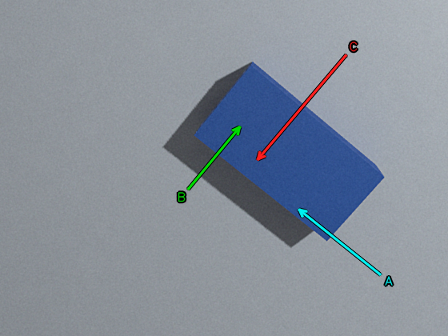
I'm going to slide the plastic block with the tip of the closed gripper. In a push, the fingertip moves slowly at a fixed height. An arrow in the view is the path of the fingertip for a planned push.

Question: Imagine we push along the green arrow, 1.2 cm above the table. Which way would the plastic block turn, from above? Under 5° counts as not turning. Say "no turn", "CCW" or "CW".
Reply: CW
